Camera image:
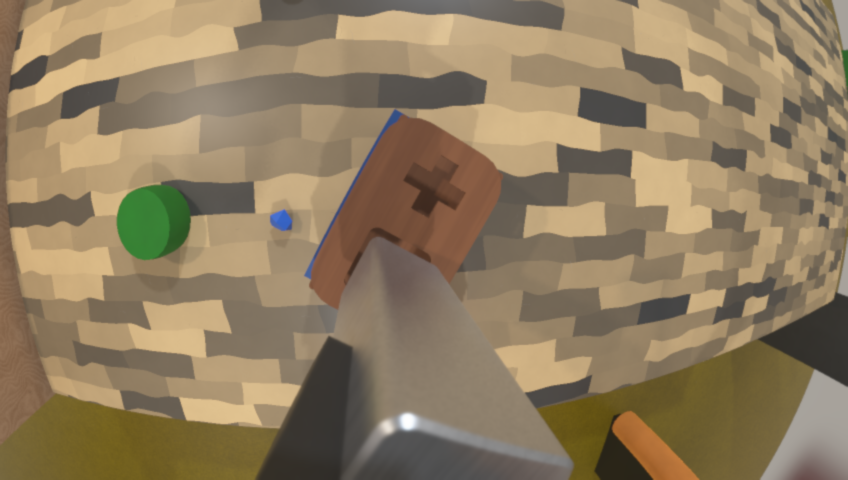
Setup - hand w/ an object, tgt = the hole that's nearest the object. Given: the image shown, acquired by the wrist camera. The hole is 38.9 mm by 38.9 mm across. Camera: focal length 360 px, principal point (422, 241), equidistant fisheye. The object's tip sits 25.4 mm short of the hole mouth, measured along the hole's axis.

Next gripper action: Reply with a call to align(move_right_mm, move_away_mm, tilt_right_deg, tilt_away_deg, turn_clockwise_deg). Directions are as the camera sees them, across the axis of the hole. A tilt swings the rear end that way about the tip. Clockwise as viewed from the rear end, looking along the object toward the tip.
align(0.0, -0.1, 0, 0, 0)
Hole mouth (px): (387, 270)
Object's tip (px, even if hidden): (390, 284)
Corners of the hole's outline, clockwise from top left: (373, 224), (434, 256), (400, 313), (341, 284)
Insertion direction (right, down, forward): [-0.14, -0.19, 0.97]
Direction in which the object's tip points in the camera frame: [-0.14, -0.19, 0.97]
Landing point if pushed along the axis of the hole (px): (387, 270)
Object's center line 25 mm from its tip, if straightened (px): (393, 302)
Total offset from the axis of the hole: 0 mm
